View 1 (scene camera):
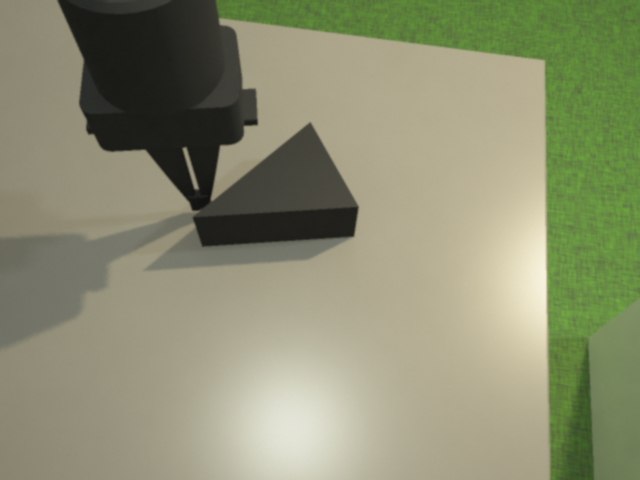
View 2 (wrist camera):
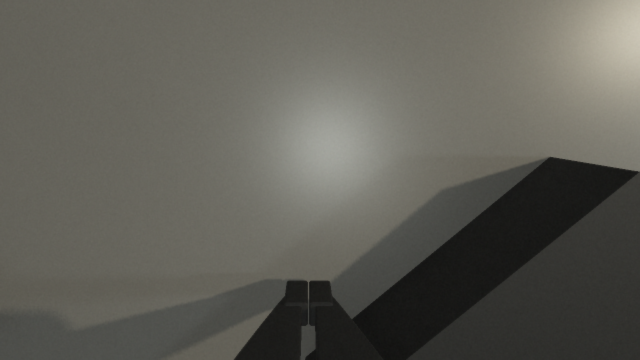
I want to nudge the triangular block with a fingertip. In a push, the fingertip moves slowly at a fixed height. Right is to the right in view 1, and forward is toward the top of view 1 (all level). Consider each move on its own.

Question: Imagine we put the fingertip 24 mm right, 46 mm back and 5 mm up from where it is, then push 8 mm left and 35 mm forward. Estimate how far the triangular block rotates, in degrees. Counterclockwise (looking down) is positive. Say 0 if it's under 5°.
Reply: -17

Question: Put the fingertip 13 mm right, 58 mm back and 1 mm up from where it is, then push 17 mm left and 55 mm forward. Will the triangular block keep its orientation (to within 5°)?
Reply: No.

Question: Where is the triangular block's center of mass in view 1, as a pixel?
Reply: [289, 196]

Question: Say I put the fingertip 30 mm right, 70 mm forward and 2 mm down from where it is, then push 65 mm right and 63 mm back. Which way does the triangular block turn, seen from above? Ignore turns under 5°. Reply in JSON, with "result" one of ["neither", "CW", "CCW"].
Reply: {"result": "CW"}

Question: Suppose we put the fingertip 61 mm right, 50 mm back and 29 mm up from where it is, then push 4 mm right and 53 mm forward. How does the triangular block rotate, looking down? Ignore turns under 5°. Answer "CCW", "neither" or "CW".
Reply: neither

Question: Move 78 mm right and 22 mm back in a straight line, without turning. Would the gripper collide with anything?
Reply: Yes.

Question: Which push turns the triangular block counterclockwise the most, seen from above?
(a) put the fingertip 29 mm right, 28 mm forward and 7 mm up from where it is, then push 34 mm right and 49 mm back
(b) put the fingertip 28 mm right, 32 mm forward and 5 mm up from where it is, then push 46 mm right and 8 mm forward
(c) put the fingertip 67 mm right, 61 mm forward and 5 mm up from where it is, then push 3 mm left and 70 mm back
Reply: (a)
